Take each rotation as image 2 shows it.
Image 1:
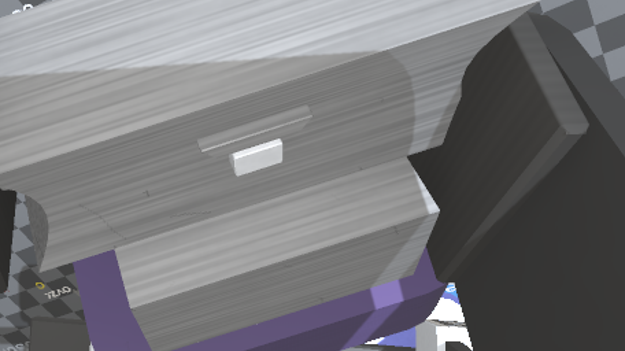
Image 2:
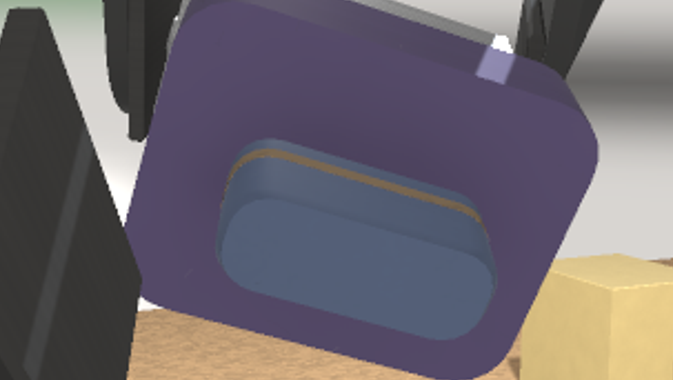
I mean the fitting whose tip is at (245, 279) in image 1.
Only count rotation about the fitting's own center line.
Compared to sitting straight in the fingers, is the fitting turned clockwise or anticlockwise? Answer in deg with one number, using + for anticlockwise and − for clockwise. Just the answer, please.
-13

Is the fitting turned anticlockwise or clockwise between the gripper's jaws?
clockwise
